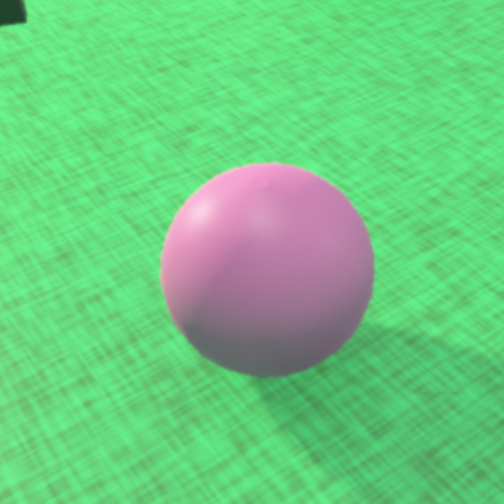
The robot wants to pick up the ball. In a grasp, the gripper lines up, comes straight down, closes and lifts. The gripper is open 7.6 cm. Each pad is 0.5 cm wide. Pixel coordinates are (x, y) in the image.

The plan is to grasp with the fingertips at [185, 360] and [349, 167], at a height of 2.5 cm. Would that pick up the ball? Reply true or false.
true
